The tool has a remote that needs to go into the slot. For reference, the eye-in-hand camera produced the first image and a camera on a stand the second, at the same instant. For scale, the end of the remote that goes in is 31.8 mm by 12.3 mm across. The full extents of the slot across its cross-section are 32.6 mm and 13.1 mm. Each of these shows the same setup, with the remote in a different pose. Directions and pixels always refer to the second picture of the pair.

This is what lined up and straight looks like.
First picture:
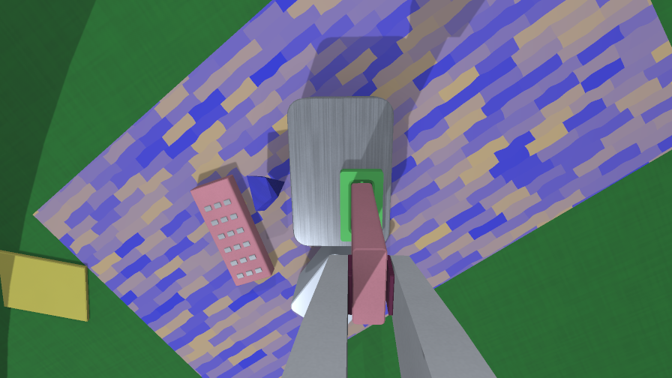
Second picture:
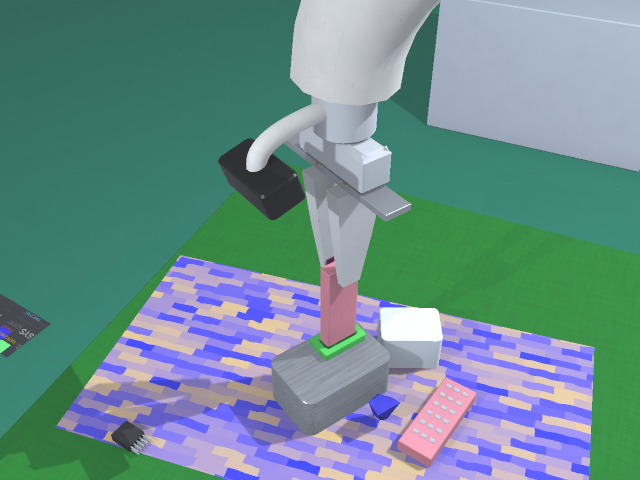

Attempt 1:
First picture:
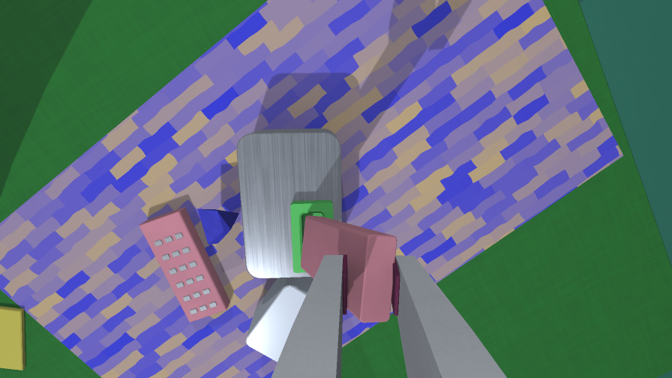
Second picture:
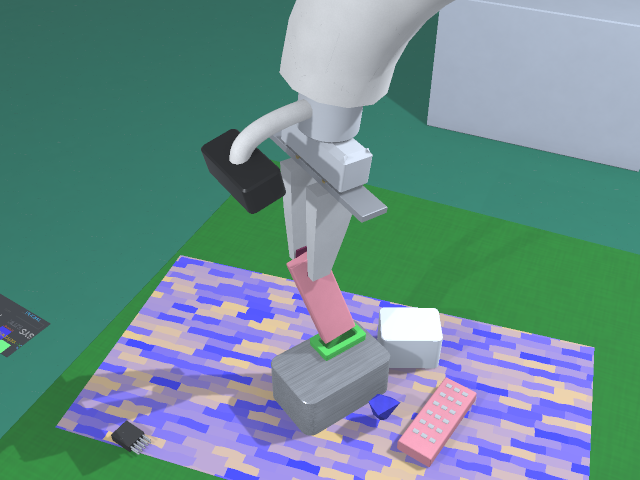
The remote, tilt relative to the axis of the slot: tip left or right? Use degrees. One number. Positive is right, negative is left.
21

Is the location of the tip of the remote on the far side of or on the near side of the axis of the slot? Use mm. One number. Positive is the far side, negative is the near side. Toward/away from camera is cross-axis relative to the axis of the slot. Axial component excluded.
0.0

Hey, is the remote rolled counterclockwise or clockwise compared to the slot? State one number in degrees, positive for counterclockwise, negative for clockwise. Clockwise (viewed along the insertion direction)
-9

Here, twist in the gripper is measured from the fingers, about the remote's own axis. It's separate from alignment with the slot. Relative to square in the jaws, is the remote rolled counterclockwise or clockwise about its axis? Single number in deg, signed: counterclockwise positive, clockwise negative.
-6

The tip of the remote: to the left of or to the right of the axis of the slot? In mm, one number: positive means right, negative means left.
0.0
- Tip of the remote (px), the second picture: (338, 332)
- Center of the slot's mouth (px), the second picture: (338, 336)
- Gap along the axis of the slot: 5.4 mm

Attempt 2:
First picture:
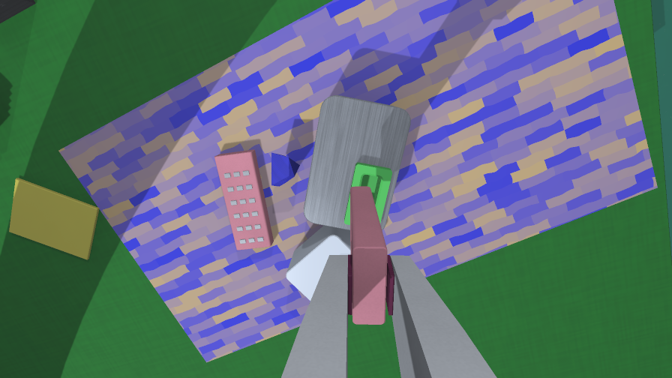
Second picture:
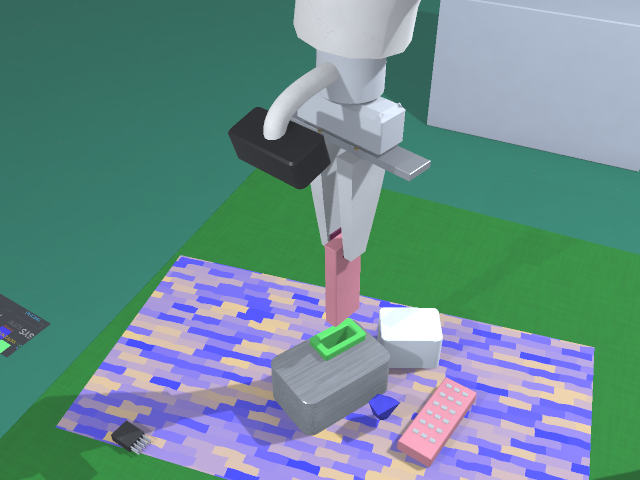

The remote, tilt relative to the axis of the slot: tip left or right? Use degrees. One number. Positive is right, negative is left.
1

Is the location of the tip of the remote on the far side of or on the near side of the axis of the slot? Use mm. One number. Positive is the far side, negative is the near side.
-5.8

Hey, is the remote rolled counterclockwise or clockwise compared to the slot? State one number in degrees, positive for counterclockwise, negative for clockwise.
11

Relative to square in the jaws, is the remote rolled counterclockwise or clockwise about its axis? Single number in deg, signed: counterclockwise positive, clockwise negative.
0

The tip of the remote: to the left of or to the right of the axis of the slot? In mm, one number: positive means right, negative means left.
3.5
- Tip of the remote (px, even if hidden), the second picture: (342, 314)
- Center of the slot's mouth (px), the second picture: (338, 336)
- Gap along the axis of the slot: 33.9 mm

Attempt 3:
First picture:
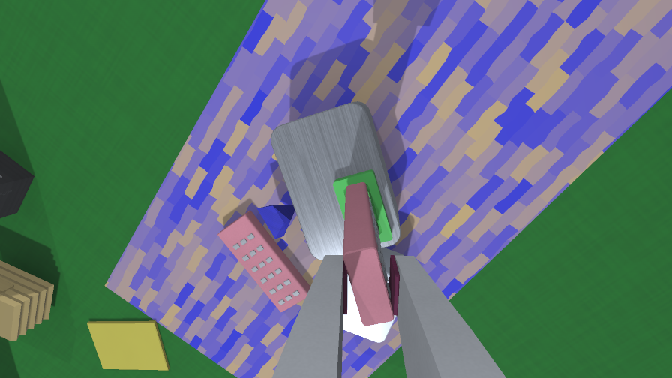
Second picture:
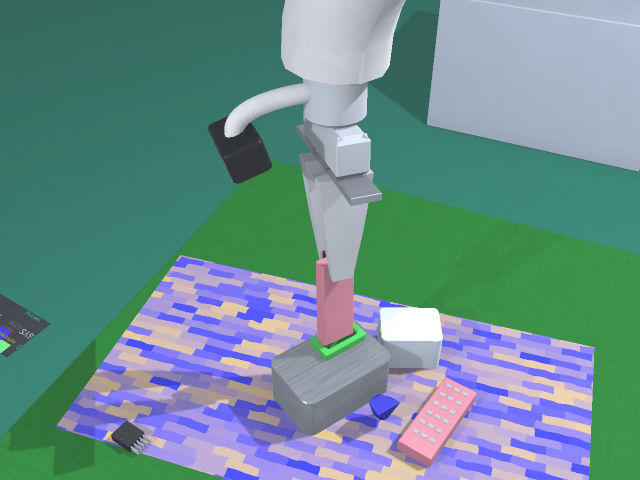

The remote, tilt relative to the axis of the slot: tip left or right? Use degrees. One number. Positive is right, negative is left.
1

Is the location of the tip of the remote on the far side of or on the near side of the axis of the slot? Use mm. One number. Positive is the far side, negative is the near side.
-1.8

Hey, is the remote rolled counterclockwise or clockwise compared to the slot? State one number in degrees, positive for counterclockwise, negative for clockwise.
-3

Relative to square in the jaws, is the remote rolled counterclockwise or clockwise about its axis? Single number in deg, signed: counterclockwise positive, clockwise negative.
14

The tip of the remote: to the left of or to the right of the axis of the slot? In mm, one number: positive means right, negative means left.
-2.5
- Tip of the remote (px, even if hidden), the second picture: (335, 335)
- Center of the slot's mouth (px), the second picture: (338, 336)
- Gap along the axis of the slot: 2.1 mm

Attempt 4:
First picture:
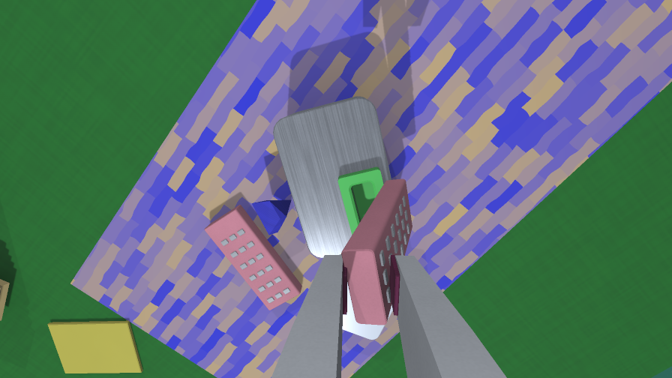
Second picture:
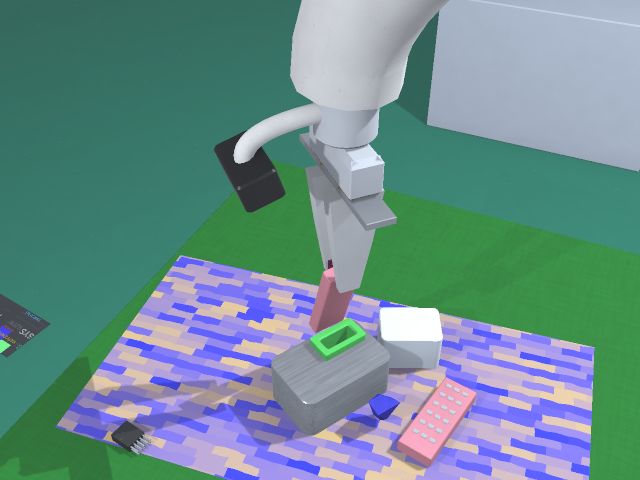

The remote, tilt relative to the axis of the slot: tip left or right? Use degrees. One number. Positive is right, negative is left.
-9

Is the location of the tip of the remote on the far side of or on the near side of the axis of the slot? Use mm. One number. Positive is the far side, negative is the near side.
15.6

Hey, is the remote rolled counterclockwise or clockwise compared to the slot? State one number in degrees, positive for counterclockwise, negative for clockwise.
-3

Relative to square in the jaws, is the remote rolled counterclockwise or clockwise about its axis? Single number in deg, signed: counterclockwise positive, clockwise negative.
11

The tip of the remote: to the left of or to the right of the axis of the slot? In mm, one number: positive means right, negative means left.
-10.9
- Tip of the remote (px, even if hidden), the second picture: (326, 321)
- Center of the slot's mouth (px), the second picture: (338, 336)
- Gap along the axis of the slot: 2.4 mm
